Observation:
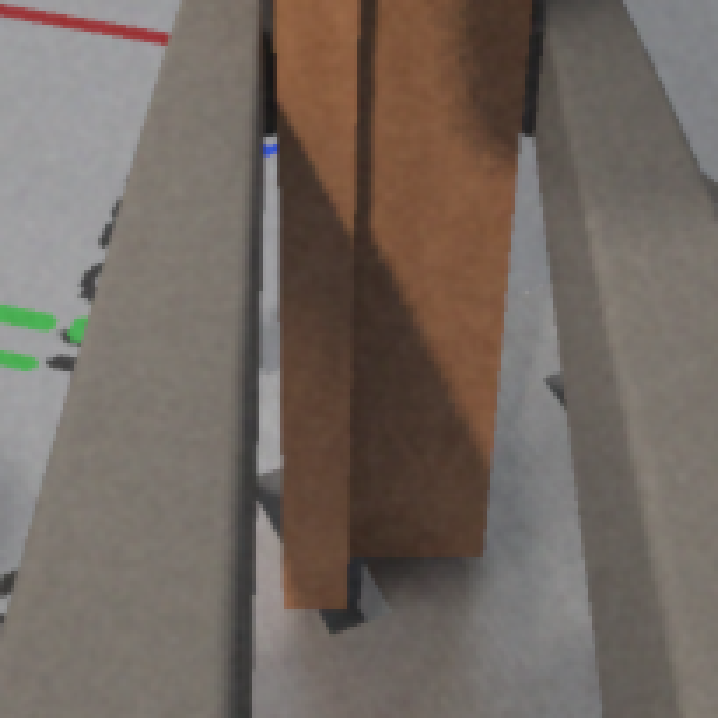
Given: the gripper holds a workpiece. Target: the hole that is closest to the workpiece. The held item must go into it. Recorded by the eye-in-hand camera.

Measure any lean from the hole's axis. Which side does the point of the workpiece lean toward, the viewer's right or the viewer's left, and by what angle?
The viewer's right, 3°
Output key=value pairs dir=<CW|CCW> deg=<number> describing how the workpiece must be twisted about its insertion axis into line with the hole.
dir=CCW deg=25
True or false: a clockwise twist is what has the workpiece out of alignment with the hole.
True
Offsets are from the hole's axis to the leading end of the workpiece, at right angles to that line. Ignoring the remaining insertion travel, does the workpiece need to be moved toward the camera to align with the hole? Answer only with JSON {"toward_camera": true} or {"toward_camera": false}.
{"toward_camera": false}
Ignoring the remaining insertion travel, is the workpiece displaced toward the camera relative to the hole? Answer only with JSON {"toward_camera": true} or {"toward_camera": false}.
{"toward_camera": true}
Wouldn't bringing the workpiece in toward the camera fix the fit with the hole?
No
